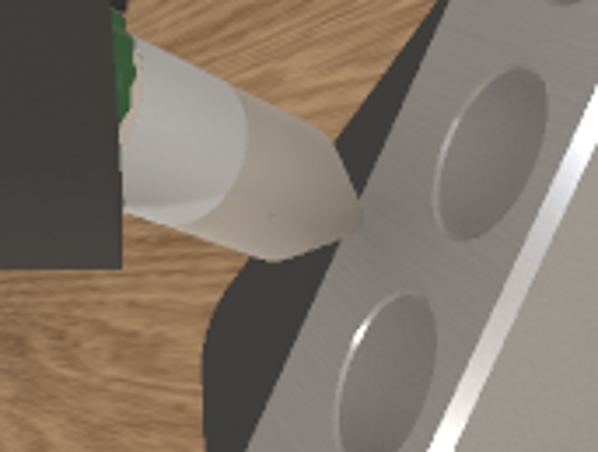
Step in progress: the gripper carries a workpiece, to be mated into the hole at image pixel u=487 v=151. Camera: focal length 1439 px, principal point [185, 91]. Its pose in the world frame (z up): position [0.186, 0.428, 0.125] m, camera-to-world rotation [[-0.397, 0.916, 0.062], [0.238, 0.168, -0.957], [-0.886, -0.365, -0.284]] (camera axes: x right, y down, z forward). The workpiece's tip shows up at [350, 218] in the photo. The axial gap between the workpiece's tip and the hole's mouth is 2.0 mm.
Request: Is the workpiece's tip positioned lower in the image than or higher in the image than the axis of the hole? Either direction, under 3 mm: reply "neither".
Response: Lower

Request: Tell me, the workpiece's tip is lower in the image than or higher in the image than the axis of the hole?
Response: Lower

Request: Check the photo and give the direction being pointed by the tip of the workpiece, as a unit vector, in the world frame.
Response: [0.07, -0.51, -0.86]
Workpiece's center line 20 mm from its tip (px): [246, 175]

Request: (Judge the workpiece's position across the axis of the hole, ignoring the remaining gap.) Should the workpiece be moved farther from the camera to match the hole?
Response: No

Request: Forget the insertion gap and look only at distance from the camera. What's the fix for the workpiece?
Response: Move it toward the camera.
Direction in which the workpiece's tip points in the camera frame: [0.61, 0.29, 0.73]

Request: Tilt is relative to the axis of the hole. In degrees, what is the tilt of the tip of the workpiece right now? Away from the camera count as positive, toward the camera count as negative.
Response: +31°

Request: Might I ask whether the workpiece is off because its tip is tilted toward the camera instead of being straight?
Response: No

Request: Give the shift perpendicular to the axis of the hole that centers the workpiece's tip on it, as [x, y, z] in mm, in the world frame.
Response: [-13.4, 18.9, 0.0]
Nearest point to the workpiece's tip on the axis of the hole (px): [470, 144]
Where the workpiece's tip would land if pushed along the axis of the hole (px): [365, 224]

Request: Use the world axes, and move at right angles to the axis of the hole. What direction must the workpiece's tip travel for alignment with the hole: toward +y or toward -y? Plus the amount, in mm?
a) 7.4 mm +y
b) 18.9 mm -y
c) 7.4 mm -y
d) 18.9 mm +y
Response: d
